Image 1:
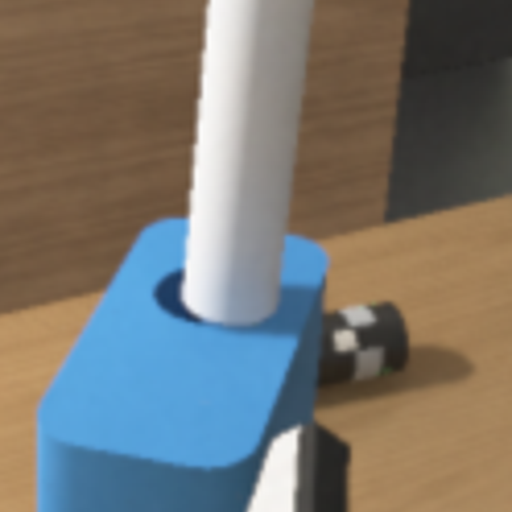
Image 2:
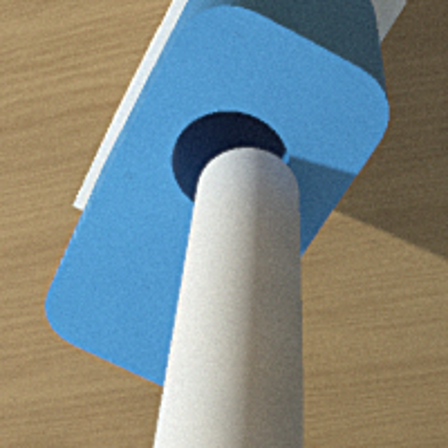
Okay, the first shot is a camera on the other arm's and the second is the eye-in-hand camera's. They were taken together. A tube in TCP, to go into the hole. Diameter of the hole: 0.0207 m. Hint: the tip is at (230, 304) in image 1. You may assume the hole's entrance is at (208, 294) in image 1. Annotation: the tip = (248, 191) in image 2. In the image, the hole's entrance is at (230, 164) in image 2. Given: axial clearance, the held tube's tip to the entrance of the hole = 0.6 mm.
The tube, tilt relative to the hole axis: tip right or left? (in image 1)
left
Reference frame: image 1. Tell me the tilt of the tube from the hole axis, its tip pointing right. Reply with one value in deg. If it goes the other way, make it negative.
-2
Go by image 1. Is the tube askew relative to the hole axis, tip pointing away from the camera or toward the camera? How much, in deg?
toward, 2 degrees
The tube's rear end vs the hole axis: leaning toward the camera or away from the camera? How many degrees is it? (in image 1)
away, 2 degrees
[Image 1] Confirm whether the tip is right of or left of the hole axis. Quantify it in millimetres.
right, 4 mm
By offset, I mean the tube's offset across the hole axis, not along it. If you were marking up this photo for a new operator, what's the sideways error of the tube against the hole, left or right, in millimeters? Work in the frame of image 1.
Right, 4 mm
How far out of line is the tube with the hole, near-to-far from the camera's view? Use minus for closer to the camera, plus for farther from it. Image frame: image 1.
-4 mm
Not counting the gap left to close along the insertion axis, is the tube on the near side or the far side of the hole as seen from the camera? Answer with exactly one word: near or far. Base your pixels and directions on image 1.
near
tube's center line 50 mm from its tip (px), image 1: (255, 60)
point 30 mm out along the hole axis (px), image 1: (215, 155)
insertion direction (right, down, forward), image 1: [-0.10, 0.87, 0.49]
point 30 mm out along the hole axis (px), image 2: (212, 253)
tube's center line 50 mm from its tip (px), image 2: (236, 356)
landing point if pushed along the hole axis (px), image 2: (248, 190)
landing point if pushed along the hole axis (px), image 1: (230, 306)
